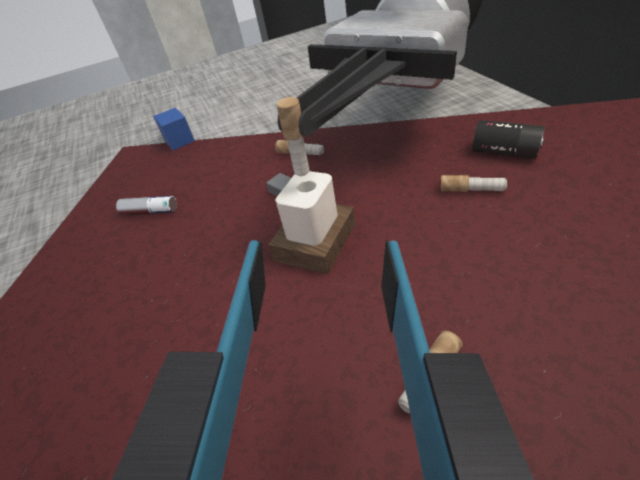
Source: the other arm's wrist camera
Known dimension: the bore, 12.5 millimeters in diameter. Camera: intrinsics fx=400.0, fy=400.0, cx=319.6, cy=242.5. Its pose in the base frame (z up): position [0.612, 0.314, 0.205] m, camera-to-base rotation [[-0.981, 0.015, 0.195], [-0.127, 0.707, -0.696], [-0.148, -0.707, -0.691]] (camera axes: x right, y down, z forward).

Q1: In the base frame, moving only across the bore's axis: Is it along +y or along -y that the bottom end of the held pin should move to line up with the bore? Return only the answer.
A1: -y
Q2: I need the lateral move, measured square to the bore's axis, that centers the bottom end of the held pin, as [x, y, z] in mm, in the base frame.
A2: [-0.7, -1.6, 0.0]
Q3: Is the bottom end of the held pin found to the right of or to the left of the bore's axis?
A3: left
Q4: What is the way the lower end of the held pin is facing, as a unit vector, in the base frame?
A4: [0.00, 0.01, -1.00]
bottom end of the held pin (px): (302, 173)
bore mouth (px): (306, 186)
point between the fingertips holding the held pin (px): (289, 126)
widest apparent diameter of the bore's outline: 19 px
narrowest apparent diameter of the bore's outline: 11 px
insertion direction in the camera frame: [0.15, 0.71, 0.69]
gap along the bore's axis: 11 mm
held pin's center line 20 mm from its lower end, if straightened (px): (296, 145)
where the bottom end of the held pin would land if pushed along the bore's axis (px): (305, 187)
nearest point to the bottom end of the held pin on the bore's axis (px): (303, 171)
